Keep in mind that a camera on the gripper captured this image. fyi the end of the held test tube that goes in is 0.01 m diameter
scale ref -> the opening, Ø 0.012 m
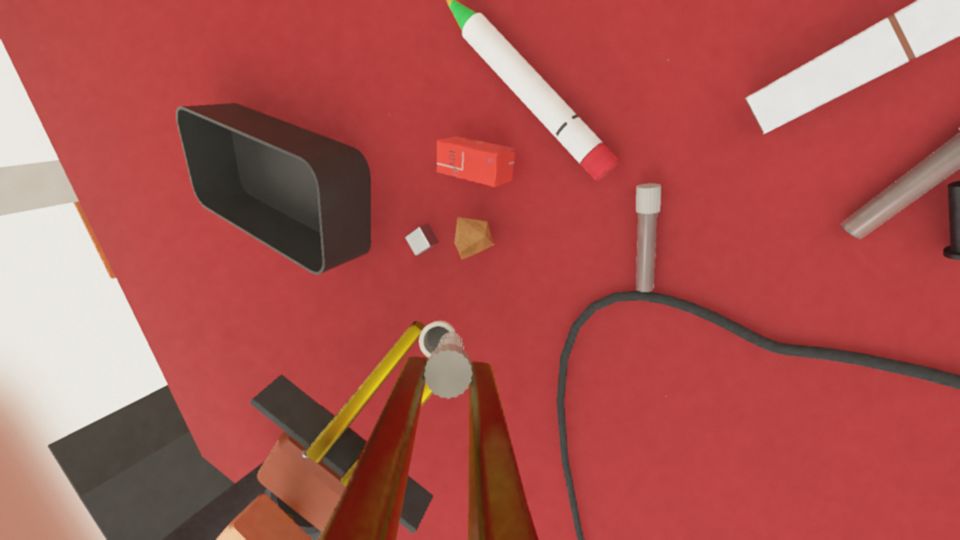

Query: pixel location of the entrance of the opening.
[437, 340]
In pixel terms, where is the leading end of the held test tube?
[451, 344]
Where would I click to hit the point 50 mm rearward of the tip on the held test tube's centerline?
[449, 366]
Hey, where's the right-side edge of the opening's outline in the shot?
[452, 340]
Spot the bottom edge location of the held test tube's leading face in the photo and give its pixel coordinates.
[451, 355]
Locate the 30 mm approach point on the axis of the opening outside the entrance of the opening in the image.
[435, 346]
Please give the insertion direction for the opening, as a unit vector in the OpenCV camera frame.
[-0.07, 0.10, 0.99]
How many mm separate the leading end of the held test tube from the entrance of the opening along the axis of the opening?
Unclear when looking along the axis: roughly 0 to 6 mm. A side view would help.
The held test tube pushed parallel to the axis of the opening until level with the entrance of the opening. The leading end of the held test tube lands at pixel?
[451, 344]
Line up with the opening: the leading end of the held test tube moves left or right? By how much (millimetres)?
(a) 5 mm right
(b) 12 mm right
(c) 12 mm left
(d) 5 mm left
d
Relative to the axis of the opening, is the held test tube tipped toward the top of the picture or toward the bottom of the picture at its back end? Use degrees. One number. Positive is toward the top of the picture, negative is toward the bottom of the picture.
-3
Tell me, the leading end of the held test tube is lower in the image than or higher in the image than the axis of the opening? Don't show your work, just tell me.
Lower
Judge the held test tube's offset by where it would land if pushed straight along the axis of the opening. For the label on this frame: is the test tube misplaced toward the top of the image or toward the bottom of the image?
Bottom
